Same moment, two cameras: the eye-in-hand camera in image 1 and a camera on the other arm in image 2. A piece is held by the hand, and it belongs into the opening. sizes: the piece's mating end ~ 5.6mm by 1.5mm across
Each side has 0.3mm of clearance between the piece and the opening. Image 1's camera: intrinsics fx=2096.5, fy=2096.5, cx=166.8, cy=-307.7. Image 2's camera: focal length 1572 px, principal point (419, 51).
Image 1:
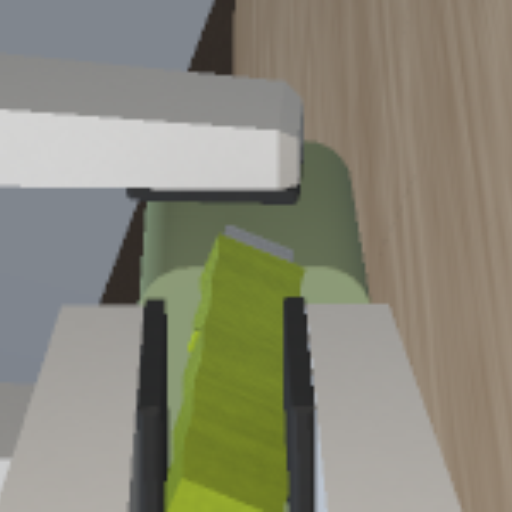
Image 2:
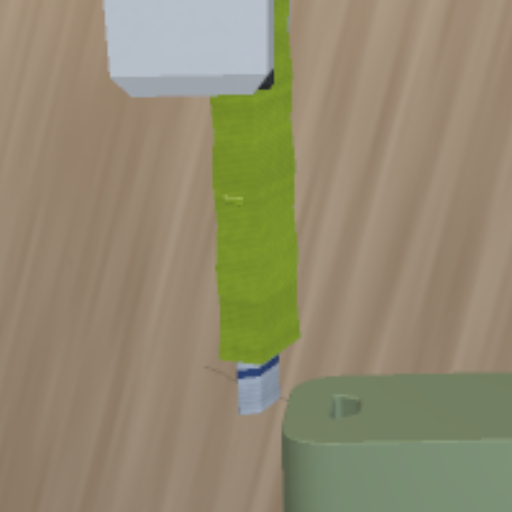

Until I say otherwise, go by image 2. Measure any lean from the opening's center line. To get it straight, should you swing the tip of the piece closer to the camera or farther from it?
closer
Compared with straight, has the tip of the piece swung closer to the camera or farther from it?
farther
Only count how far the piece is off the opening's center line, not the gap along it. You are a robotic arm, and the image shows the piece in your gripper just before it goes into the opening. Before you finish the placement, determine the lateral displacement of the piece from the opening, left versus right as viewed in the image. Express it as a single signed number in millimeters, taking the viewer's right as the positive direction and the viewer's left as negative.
-6.7 mm
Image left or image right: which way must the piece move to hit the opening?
Image right
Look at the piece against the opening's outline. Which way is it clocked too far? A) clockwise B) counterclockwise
A
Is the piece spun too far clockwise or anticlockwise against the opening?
clockwise
